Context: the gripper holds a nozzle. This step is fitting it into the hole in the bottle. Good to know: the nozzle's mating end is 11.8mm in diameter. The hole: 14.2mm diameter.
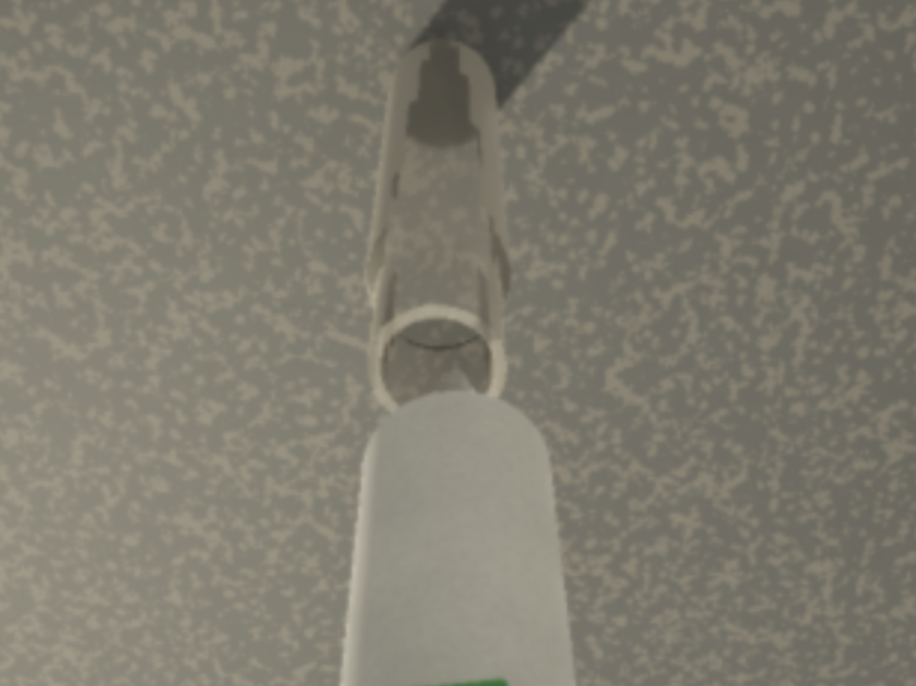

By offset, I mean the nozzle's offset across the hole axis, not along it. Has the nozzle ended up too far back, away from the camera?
No
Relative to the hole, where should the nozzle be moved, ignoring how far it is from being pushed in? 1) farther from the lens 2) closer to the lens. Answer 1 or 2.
1
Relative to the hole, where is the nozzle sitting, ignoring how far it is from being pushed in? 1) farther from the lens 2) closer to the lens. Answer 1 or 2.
2
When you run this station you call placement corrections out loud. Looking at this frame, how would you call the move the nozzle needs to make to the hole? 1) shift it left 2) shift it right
1
